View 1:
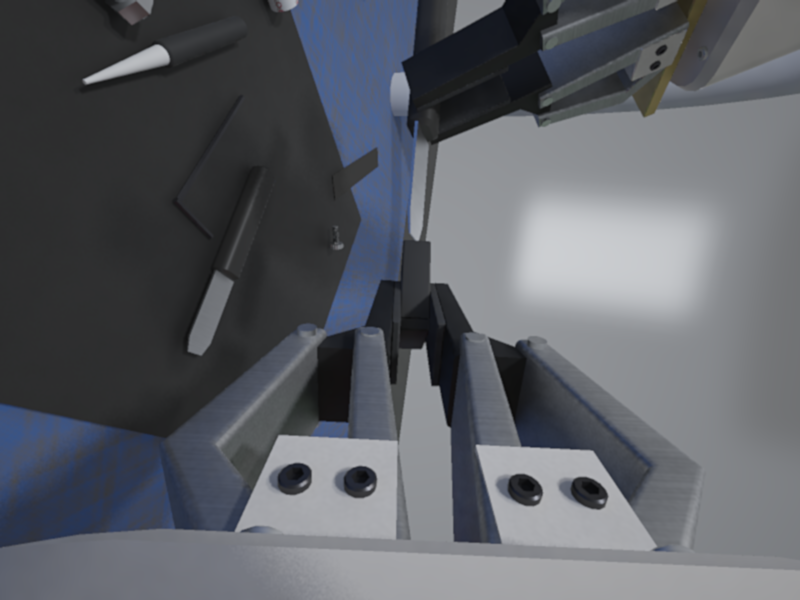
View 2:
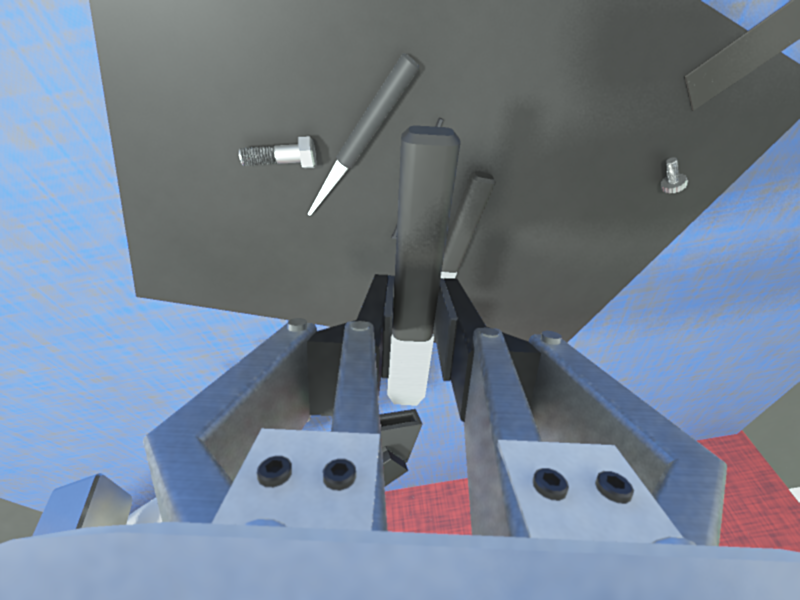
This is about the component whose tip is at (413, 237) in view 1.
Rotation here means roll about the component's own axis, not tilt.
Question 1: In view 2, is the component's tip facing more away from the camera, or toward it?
Away
